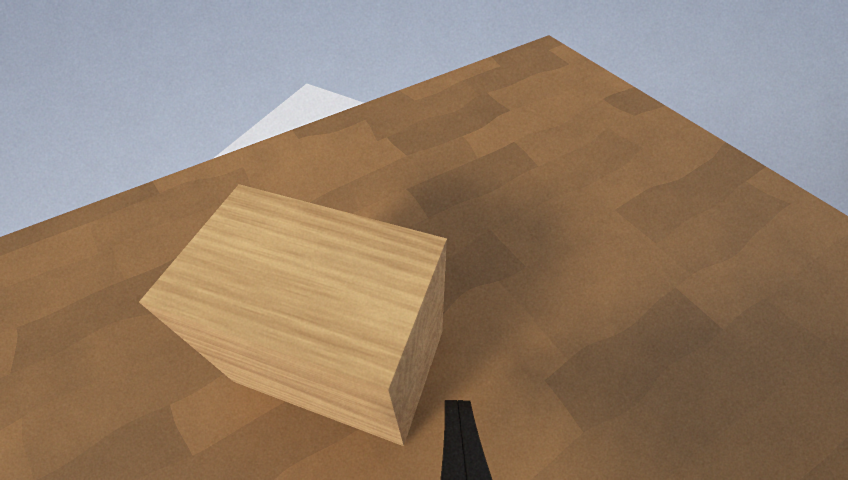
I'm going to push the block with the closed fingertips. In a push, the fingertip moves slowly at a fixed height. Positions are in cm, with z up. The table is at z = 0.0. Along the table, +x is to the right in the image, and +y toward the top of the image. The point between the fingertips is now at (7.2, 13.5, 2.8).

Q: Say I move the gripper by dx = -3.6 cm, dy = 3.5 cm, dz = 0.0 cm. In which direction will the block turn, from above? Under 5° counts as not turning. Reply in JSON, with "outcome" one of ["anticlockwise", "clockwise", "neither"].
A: {"outcome": "anticlockwise"}
